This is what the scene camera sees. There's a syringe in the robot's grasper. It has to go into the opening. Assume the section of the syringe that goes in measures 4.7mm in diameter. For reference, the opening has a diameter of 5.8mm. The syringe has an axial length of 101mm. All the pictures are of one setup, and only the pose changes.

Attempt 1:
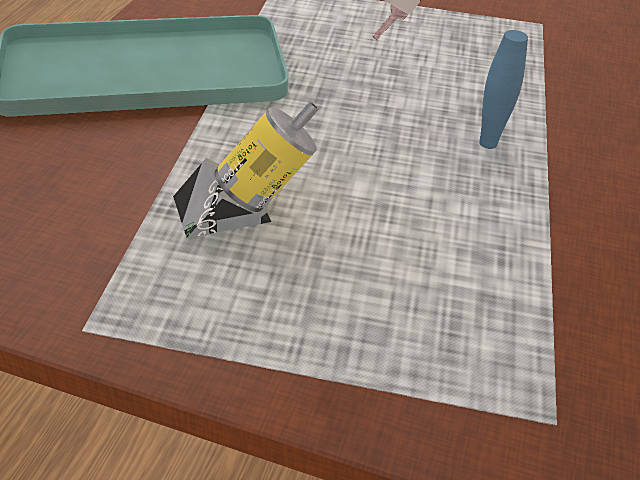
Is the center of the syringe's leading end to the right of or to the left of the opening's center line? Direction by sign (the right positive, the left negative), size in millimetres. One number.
0.0
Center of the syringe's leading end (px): (374,38)
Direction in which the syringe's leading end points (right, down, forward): [-0.66, 0.67, 0.34]
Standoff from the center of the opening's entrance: 63.0 mm

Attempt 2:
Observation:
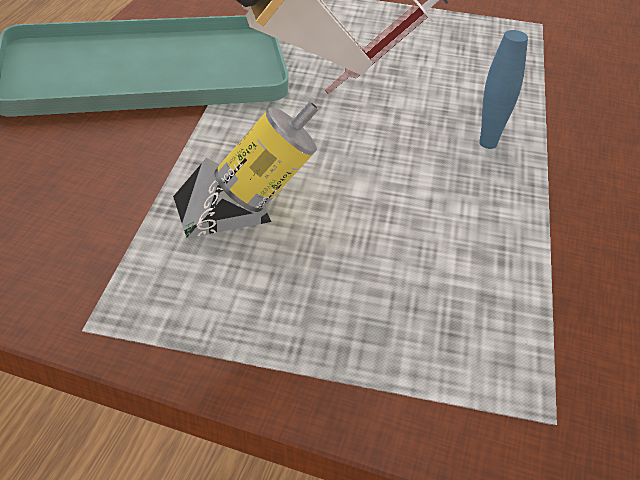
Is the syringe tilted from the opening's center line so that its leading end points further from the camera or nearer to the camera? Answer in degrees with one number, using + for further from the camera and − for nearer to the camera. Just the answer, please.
-4
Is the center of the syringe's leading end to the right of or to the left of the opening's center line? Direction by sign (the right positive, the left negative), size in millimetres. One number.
+0.2
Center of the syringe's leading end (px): (326,92)
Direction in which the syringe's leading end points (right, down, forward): [-0.76, 0.60, 0.26]
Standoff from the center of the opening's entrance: 13.2 mm

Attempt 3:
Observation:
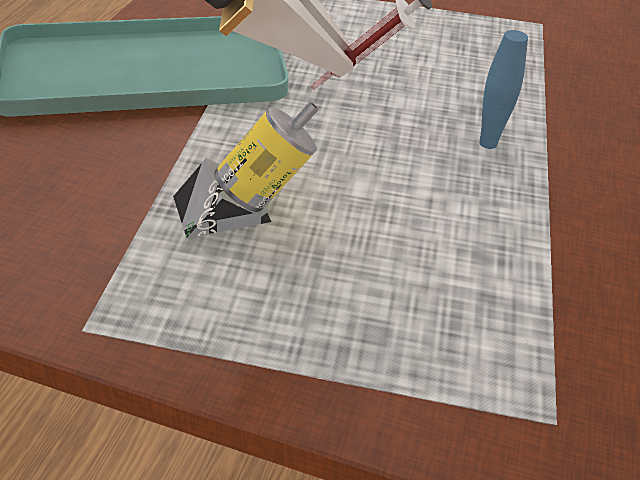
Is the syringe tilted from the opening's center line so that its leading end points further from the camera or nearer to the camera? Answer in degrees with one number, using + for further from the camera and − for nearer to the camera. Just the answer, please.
+17
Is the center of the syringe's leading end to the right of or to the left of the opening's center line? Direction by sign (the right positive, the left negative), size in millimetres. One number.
-9.2
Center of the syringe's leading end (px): (312,87)
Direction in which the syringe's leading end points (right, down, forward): [-0.69, 0.44, 0.57]
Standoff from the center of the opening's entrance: 9.5 mm

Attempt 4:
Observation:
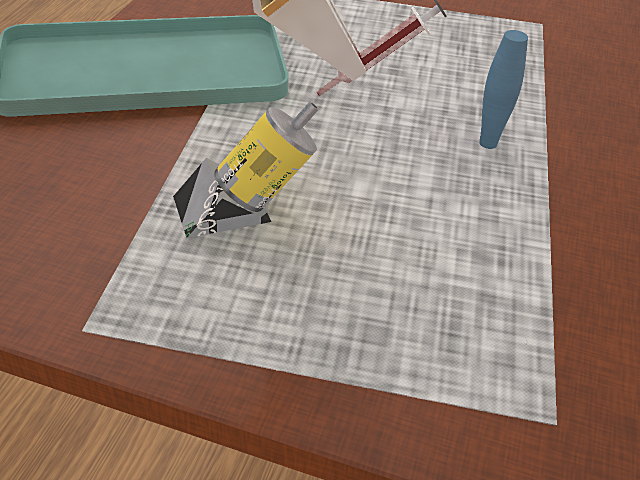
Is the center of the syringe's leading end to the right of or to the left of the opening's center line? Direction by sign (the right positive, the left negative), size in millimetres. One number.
-3.4
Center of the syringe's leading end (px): (318,93)
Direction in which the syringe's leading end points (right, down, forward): [-0.81, 0.52, 0.28]
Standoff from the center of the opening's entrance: 8.5 mm

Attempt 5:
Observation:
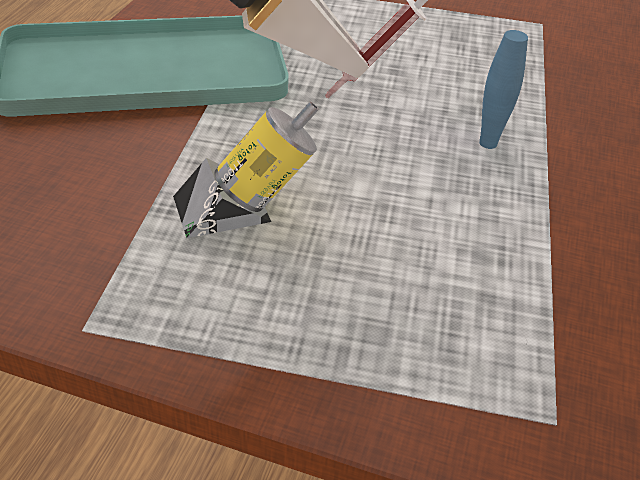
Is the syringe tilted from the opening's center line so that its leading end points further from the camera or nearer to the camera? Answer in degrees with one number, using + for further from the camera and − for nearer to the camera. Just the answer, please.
+5
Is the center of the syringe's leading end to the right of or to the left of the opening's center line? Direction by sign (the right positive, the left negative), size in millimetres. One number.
+2.4
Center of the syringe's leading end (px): (326,96)
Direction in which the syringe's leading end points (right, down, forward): [-0.68, 0.61, 0.41]
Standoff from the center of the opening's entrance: 11.0 mm

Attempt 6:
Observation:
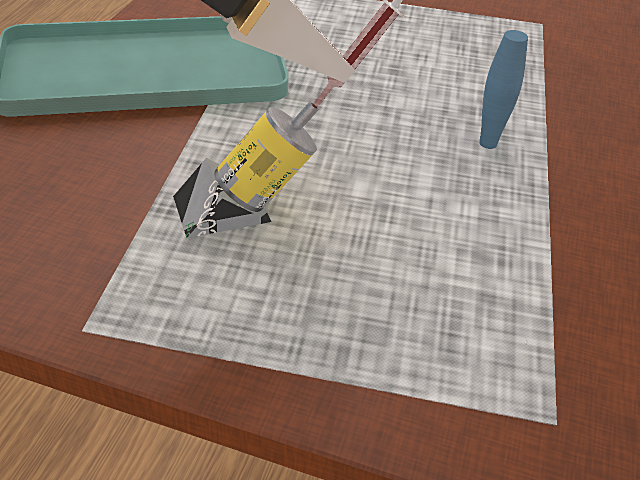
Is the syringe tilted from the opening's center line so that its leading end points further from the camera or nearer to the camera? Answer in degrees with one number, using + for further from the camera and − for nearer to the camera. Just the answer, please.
-3
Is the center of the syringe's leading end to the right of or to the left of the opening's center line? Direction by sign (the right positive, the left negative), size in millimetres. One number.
+0.5
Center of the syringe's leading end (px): (314,106)
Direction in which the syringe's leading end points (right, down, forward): [-0.62, 0.73, 0.30]
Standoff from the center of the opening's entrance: 0.3 mm

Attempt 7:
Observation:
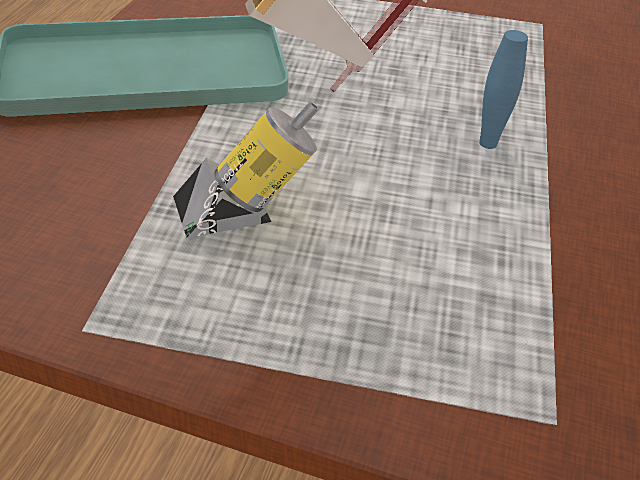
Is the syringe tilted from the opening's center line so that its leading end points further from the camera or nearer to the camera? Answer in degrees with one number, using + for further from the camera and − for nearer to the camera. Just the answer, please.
0
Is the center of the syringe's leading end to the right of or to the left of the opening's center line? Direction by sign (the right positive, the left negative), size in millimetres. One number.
+2.2
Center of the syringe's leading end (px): (332,90)
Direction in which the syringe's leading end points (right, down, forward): [-0.63, 0.70, 0.34]
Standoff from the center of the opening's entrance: 17.7 mm

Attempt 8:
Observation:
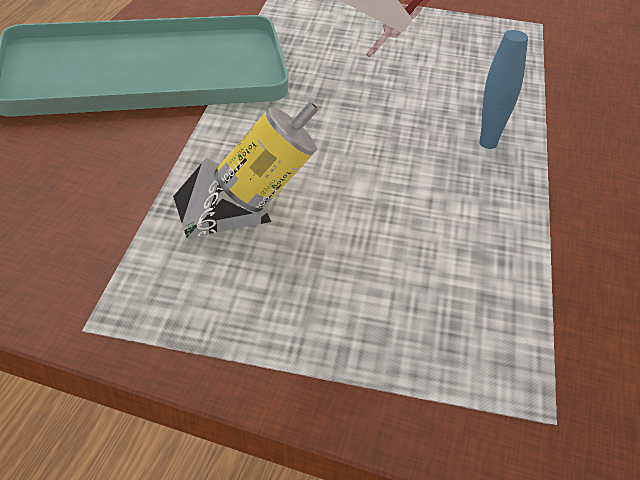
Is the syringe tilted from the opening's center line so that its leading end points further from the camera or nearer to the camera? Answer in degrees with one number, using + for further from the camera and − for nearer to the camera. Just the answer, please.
0
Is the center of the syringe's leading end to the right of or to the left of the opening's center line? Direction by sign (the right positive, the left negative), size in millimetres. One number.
+4.6
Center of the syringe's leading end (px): (367,55)
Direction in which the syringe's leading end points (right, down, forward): [-0.66, 0.67, 0.34]
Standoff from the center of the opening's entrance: 50.5 mm
